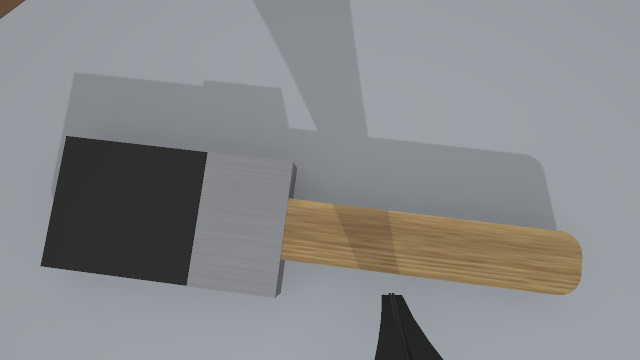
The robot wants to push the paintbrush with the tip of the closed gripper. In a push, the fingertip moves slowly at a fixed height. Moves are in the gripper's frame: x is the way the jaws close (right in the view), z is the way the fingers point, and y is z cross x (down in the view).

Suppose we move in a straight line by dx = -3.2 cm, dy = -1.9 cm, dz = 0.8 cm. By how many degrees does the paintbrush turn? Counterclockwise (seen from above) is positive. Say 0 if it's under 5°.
8
